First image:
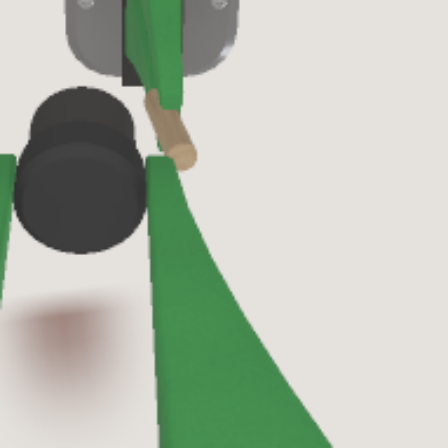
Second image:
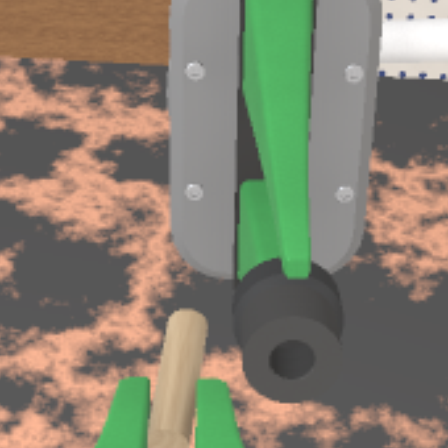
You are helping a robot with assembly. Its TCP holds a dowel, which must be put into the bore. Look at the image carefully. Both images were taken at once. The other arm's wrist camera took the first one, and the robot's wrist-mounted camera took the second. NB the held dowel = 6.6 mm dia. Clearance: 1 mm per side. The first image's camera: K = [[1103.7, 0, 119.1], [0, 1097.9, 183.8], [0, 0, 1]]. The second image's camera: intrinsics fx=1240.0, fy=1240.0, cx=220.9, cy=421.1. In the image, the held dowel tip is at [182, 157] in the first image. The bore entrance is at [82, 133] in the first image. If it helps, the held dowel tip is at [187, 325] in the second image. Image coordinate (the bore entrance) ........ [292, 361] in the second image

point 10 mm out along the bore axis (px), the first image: [83, 106]
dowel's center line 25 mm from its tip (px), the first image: [161, 109]
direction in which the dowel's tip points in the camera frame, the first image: [0.15, 0.47, -0.87]
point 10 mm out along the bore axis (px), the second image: [295, 388]
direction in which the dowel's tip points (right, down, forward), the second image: [0.08, -0.65, 0.75]
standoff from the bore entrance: 24 mm
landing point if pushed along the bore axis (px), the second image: [189, 262]
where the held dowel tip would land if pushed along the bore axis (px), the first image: [189, 221]

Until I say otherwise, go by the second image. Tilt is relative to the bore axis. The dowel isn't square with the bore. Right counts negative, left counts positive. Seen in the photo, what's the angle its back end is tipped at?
5°

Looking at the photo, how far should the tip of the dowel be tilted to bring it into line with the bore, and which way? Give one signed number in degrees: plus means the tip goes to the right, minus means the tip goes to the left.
-5°

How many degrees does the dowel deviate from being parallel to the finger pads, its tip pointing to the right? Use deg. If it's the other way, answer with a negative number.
5

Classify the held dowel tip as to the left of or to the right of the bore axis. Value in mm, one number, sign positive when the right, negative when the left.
-18

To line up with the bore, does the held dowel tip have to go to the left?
no

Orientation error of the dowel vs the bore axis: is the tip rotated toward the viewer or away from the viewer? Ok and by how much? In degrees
toward, 7 degrees

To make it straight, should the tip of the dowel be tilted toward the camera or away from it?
The tip should be tilted 7° away from the camera.

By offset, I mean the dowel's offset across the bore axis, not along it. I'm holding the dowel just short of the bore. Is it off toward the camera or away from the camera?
It's off toward the camera.

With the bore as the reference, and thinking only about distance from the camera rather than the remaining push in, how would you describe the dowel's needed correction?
Further from the camera

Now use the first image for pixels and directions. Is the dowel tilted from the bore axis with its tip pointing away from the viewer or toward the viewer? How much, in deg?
toward, 4 degrees
